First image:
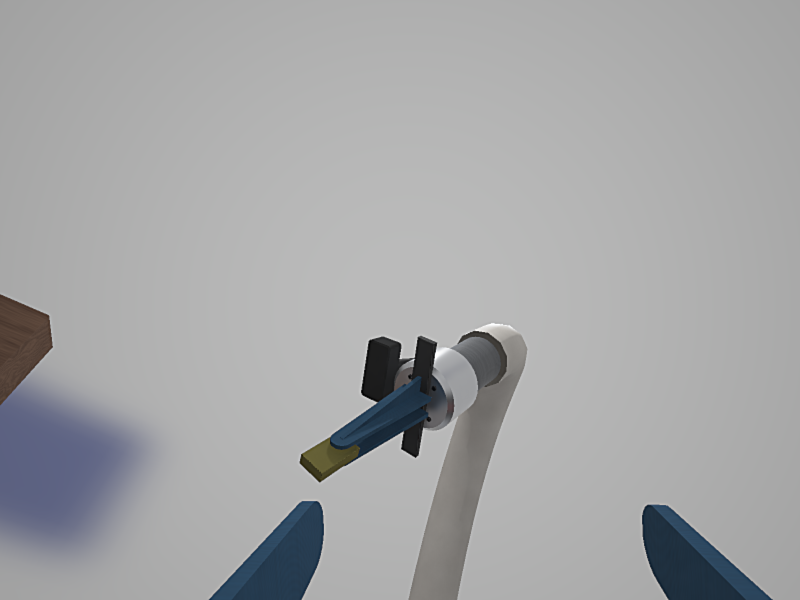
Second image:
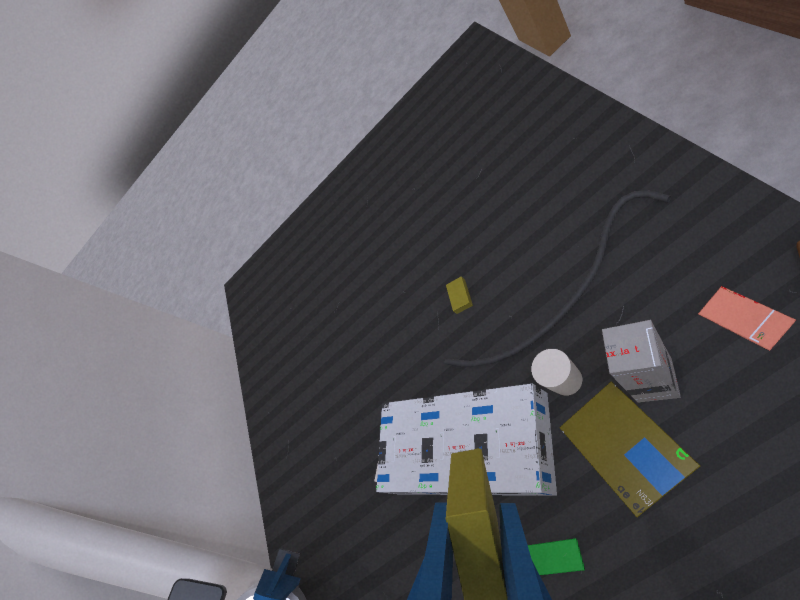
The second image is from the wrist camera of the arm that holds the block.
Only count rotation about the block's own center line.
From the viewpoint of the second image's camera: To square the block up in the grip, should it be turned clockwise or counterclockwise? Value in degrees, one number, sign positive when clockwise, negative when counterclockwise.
10

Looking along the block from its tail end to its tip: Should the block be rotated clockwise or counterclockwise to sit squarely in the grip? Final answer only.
clockwise

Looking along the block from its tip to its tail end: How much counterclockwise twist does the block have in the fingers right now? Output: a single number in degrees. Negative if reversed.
-10
